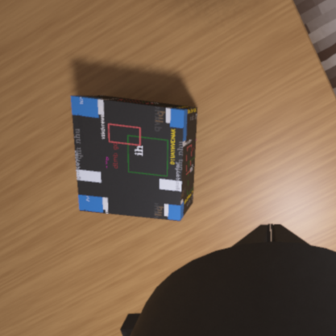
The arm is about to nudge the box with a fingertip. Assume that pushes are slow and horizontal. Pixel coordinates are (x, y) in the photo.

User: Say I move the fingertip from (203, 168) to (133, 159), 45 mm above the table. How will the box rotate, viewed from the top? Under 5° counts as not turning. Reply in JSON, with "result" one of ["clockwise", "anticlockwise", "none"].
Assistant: {"result": "none"}
